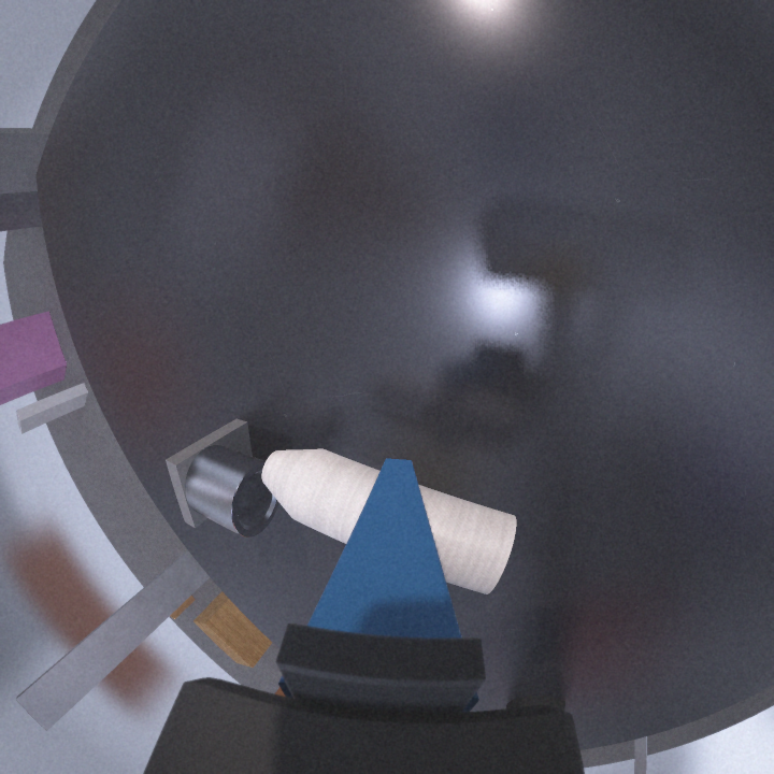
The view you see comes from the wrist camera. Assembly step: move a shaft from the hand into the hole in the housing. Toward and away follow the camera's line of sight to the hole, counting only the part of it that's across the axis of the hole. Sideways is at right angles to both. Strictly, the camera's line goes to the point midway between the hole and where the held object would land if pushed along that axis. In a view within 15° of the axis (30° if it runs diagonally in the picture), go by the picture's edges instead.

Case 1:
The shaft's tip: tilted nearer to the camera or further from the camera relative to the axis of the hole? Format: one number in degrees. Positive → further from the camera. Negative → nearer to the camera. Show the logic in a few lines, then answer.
Tip at [273, 467]
50 mm back along its center line: [381, 514]
If it were straight, that would be at [383, 501]
The difference has a component of 3.1 px further from the camera
At about 0.68 px/mm, that's 3.1 / 0.68 = 4.6 mm
Its back end leans asin(4.6 / 50) = 5° that way, so its tip points nearer to the camera
=> -5
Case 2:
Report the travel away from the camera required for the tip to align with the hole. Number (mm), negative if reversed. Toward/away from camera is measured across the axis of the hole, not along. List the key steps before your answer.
Tip at [273, 467], hole at [258, 500]
Gap along the axis ≈ 27.4 mm
Pushed straight in, it lands at [227, 451]
Its miss has a component of 45.9 px nearer to the camera
Scale that way ≈ 1.19 px/mm
Offset = 45.9 / 1.19 = 38.6 mm
=> 38.6
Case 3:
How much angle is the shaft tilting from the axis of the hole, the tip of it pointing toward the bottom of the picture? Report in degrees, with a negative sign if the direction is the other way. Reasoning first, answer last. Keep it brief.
Tip at [273, 467]
50 mm back along its center line: [381, 514]
If it were straight, that would be at [383, 501]
The difference has a component of 12.7 px toward the bottom of the picture
At about 2.63 px/mm, that's 12.7 / 2.63 = 4.8 mm
Its back end leans asin(4.8 / 50) = 6° that way, so its tip points toward the top of the picture
=> -6
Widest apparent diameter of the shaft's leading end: 37 px
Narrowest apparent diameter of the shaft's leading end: 18 px
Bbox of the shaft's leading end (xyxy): [261, 450, 283, 484]
